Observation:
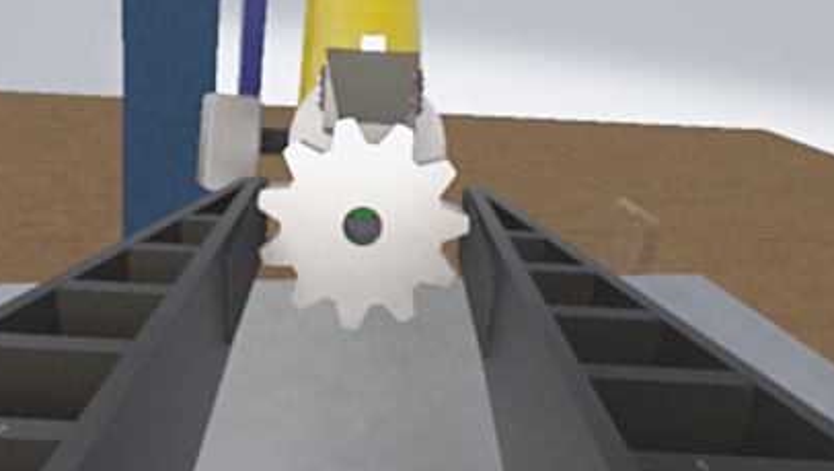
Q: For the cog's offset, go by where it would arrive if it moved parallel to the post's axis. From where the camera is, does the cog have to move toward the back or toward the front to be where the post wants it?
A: front
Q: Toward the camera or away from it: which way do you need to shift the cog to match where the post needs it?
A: Toward
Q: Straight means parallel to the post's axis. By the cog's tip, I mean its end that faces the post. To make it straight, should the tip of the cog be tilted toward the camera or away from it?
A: The tip should be tilted 8° toward the camera.
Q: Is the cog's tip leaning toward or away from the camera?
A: It's leaning away from the camera.
